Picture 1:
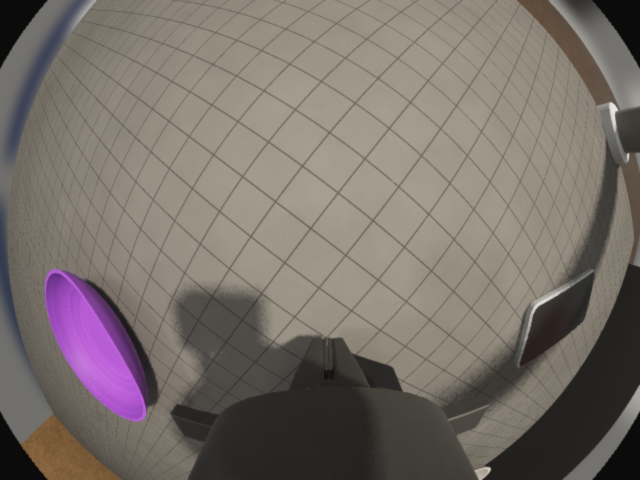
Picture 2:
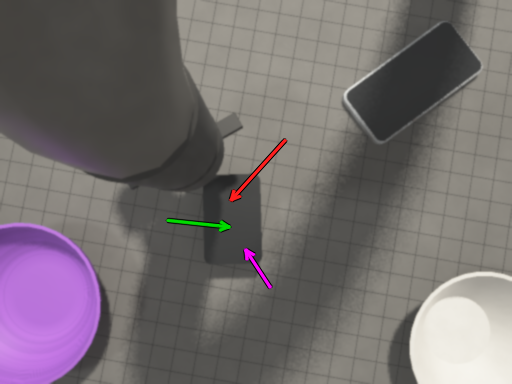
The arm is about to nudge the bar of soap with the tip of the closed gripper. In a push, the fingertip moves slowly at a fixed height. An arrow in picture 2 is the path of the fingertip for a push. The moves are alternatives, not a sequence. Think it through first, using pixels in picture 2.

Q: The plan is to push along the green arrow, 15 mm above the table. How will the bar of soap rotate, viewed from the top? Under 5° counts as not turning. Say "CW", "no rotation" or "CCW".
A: Center of mass: [233, 218]
Path: [167, 220] to [228, 226]
Looking along the push, its line passes 9 mm right of the center of mass.
Pushing on the right turns it counterclockwise.
Answer: CCW

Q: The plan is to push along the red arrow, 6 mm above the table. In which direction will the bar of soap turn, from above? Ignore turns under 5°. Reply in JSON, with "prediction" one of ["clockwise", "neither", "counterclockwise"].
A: Center of mass: [233, 218]
Path: [284, 140] to [231, 199]
Looking along the push, its line passes 15 mm right of the center of mass.
Pushing on the right turns it counterclockwise.
Answer: {"prediction": "counterclockwise"}
